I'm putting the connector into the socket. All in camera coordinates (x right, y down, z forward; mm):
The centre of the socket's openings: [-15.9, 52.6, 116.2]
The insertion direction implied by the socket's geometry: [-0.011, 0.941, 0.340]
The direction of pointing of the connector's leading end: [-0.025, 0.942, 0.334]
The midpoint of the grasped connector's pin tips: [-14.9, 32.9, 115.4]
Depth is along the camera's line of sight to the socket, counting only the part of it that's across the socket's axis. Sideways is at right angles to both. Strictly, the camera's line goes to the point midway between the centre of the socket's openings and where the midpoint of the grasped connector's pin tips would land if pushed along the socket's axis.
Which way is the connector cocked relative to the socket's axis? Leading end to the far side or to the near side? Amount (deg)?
0°

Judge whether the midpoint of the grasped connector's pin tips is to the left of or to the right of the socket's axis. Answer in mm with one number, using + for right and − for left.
2

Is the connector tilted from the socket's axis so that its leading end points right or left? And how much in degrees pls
1° left

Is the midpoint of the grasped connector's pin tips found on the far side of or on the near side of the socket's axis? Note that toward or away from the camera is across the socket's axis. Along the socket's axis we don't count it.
Far side
